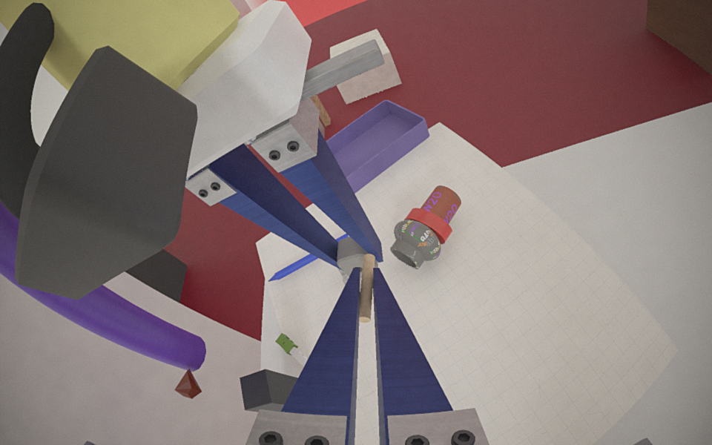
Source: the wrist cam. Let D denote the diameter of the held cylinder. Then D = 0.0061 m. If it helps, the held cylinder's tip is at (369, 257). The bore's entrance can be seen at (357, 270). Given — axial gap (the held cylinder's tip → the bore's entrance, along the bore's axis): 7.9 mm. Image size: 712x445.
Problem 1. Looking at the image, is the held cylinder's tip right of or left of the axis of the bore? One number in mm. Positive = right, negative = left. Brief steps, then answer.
Tip at (369, 257), bore at (357, 270)
Gap along the axis ≈ 7.9 mm
Pushed straight in, it lands at (369, 245)
Its miss has a component of 11.2 px right
Scale that way ≈ 1.72 px/mm
Offset = 11.2 / 1.72 = 6.5 mm
Answer: 6.5
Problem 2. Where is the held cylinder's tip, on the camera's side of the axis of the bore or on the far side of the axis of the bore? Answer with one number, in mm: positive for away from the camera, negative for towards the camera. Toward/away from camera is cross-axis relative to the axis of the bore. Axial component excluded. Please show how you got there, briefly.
Tip at (369, 257), bore at (357, 270)
Gap along the axis ≈ 7.9 mm
Pushed straight in, it lands at (369, 245)
Its miss has a component of 24.2 px towards the camera
Scale that way ≈ 0.99 px/mm
Offset = 24.2 / 0.99 = 24.4 mm
Answer: -24.4
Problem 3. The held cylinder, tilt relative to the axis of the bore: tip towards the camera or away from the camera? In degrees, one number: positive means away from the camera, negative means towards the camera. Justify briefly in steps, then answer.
If it were straight, the held cylinder would be seen about 54° from end-on
It's seen about 52° from end-on
Its tail end leans 54 - 52 = 2° towards the camera, so its tip points away from the camera
Answer: 2
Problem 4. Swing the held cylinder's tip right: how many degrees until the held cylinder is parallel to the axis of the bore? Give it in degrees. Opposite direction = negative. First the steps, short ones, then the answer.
Tip at (369, 257)
30 mm back along its center line: (365, 306)
If it were straight, that would be at (370, 307)
The difference has a component of 4.8 px left
At about 2.1 px/mm, that's 4.8 / 2.1 = 2.3 mm
Its tail end leans asin(2.3 / 30) = 4° that way, so its tip points right
Answer: -4
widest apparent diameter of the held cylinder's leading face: 11 px
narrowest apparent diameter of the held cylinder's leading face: 7 px
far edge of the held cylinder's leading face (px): (369, 260)
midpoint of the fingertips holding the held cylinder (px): (366, 279)
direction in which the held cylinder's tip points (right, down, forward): [0.09, -0.71, 0.70]
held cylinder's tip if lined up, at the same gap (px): (357, 281)
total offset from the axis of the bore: 25.2 mm
